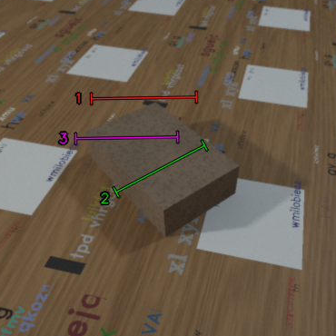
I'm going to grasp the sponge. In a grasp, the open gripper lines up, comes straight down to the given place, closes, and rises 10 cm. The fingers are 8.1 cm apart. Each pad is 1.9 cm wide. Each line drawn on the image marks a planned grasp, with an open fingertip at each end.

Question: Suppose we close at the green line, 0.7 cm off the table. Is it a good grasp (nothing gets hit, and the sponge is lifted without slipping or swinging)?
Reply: Yes.
